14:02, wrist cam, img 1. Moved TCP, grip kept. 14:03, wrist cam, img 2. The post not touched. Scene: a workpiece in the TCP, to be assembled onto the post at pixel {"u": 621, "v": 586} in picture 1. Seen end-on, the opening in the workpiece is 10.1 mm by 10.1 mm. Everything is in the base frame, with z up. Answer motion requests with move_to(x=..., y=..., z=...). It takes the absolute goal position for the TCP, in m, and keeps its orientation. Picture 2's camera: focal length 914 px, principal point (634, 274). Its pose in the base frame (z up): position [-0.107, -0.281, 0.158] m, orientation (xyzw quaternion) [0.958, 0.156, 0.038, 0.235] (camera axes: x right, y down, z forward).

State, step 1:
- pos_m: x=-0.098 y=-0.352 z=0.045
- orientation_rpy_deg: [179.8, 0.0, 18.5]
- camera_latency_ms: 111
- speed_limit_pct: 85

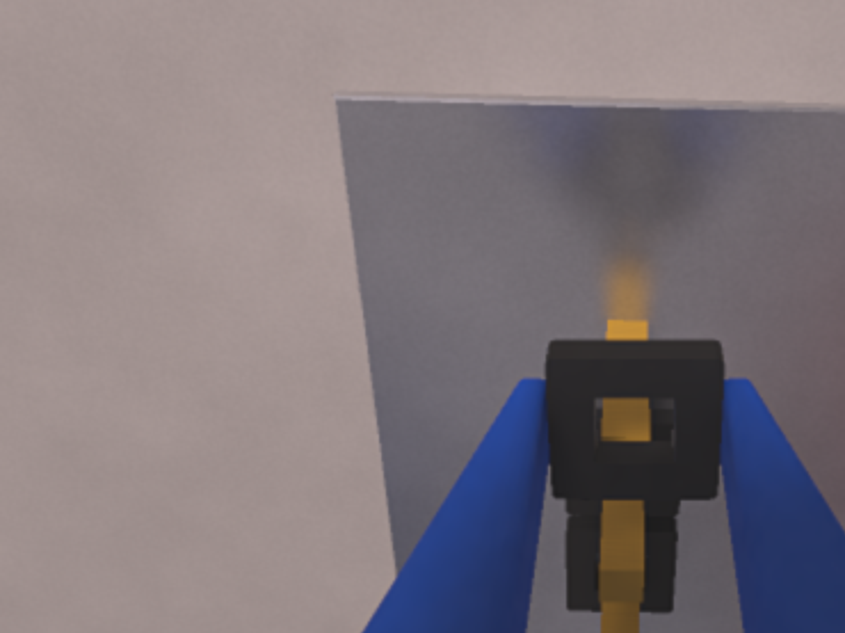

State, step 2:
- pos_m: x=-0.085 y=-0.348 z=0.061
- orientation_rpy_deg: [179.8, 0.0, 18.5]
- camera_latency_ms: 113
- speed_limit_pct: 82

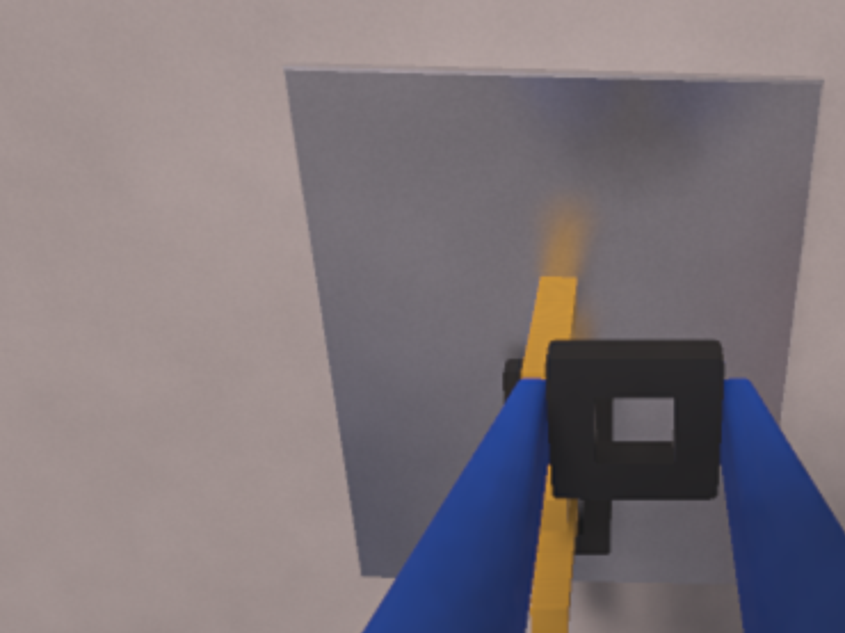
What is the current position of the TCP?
x=-0.085 y=-0.348 z=0.061
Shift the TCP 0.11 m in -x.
move_to(x=-0.195, y=-0.348, z=0.061)
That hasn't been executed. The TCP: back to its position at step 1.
move_to(x=-0.098, y=-0.352, z=0.045)
